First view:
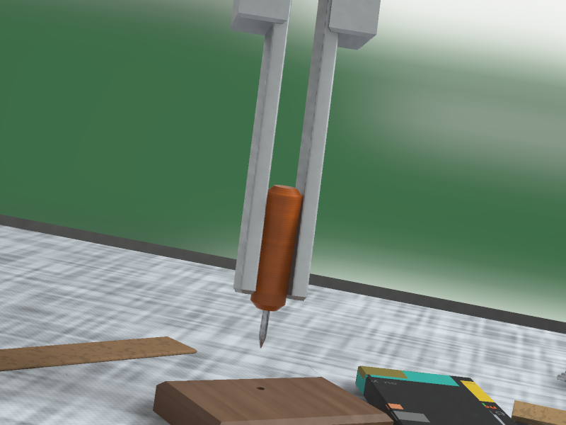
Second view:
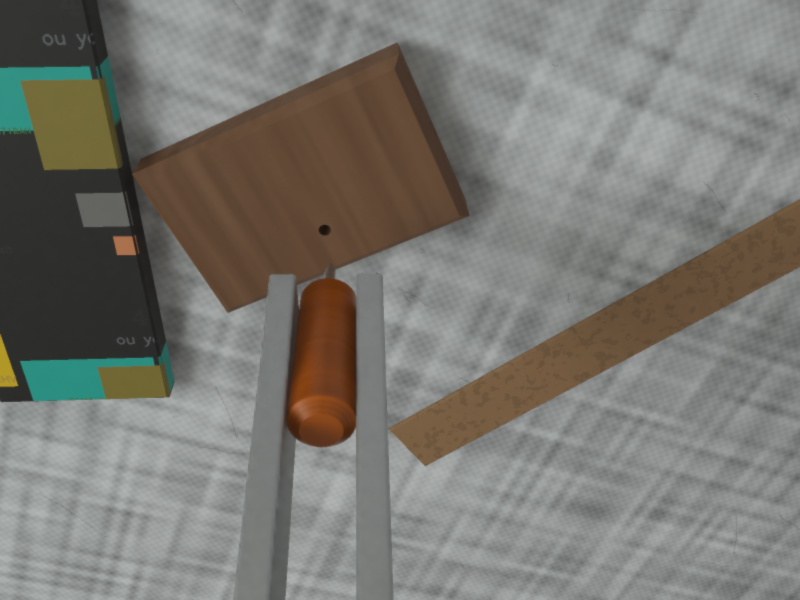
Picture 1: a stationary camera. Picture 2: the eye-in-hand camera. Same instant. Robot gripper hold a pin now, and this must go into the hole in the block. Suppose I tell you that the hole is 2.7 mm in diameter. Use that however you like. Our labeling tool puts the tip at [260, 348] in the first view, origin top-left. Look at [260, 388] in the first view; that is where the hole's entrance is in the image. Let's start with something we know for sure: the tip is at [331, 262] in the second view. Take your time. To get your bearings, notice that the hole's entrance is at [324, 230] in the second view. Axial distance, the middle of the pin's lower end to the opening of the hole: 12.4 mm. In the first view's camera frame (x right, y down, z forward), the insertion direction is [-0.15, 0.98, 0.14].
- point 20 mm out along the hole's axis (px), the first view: [270, 325]
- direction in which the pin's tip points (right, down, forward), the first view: [-0.15, 0.98, 0.14]
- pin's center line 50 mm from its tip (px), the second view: [321, 430]
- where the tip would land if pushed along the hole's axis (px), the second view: [332, 233]
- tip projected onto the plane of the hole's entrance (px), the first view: [254, 386]
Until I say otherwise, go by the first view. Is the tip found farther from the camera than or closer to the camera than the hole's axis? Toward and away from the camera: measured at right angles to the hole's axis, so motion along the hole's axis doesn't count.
farther
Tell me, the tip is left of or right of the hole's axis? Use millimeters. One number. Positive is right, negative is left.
-2
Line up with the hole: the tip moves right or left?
right
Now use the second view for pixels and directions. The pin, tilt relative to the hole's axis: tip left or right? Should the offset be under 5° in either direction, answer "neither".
neither
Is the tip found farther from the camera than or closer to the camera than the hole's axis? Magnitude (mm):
farther, 1 mm
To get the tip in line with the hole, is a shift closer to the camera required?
yes
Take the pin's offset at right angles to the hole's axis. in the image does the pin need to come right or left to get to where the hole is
left
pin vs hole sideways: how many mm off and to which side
2 mm, right
